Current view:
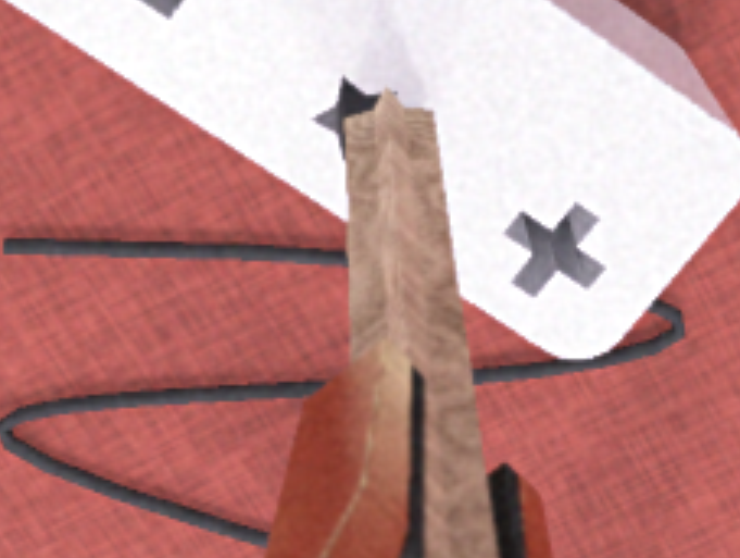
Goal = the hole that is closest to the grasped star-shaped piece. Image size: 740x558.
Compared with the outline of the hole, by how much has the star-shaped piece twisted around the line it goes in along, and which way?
Clockwise, 13°.

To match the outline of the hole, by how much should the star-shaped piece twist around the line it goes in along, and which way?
Anticlockwise, 13°.

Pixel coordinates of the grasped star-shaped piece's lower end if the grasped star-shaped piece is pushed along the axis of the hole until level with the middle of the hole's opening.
x=390, y=123

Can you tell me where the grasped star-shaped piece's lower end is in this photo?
x=390, y=126

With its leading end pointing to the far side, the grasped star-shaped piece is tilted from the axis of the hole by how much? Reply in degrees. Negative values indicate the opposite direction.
-9

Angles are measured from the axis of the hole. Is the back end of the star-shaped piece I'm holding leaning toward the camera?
No.

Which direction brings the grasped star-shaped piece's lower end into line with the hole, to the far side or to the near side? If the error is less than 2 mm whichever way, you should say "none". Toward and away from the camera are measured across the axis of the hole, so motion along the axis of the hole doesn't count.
none

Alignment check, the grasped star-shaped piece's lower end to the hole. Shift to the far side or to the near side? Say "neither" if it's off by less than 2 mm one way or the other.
neither

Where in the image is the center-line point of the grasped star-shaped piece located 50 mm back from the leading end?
x=407, y=332

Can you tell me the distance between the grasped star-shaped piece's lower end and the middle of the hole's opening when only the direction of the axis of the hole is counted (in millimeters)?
1 mm

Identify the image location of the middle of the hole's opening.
x=358, y=119
